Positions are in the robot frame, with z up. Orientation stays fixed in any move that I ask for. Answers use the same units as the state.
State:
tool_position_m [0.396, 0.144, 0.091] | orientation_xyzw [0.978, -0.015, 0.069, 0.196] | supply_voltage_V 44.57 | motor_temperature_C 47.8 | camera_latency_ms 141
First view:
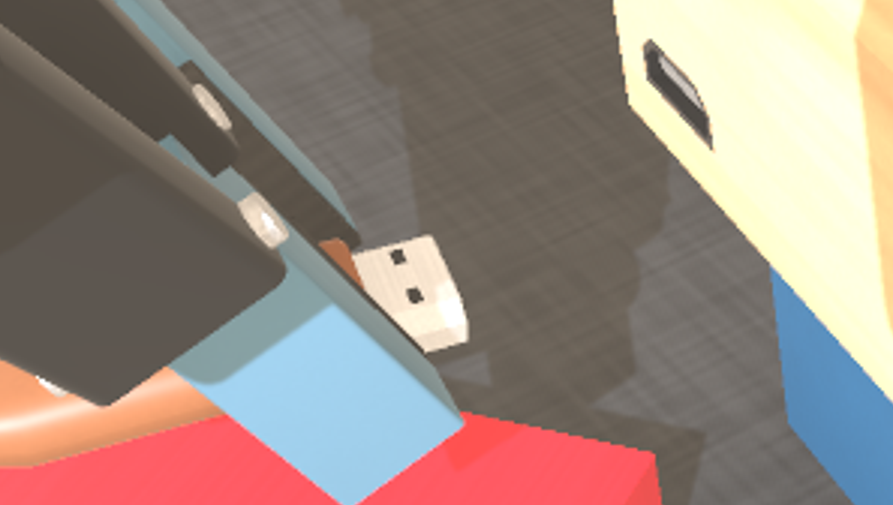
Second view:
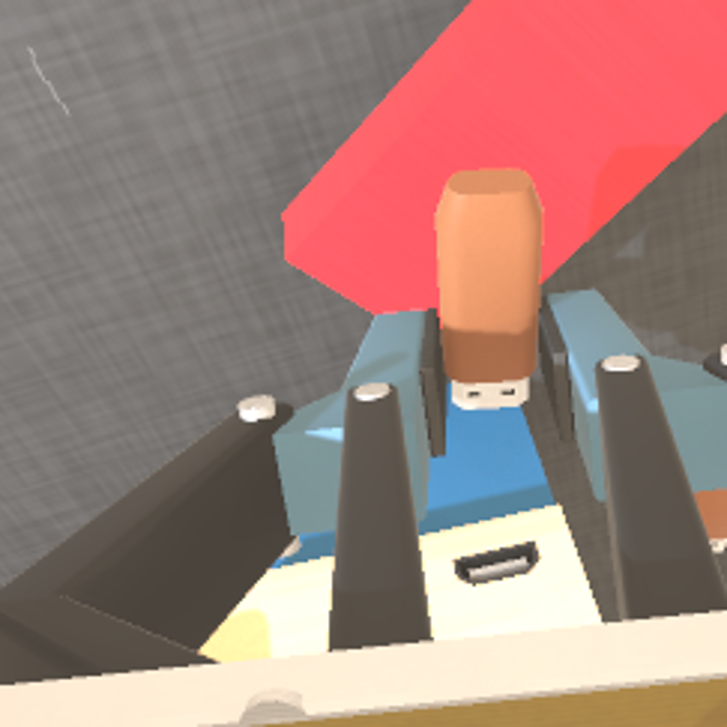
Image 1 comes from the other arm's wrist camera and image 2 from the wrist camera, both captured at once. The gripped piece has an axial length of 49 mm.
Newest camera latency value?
141 ms
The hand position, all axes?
[0.396, 0.144, 0.091]
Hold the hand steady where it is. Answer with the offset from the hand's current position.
[0.000, 0.000, 0.000]
